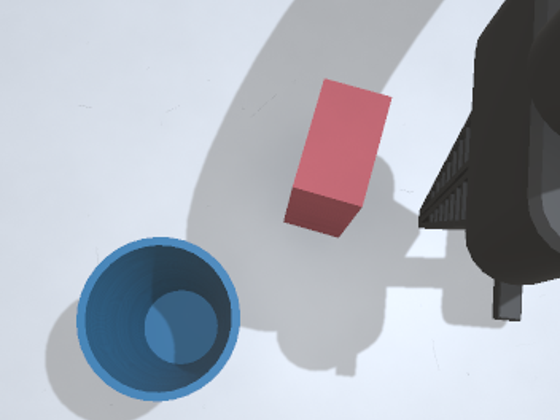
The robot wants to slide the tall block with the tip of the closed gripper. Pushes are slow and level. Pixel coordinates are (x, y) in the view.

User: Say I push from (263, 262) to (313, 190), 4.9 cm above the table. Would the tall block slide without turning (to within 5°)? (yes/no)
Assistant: yes
